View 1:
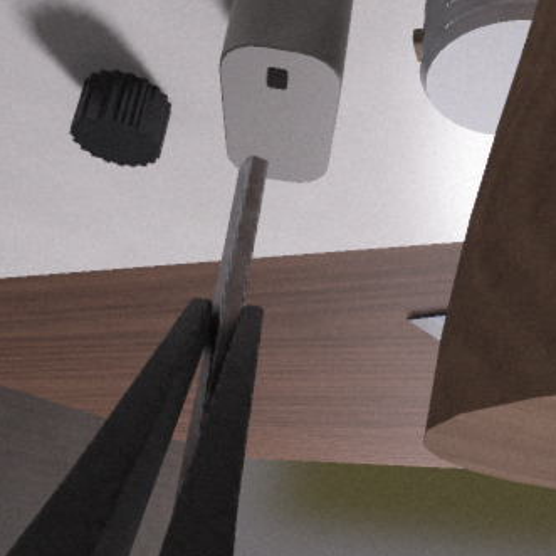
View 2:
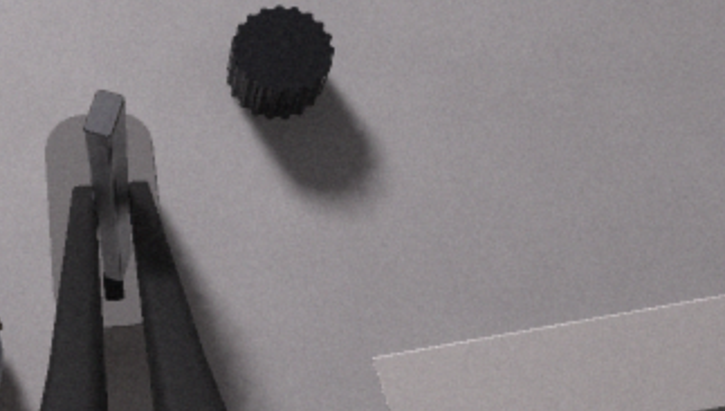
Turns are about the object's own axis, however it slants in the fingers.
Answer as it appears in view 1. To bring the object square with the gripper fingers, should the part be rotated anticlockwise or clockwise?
Anticlockwise
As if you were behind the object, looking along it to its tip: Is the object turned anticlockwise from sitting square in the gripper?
No
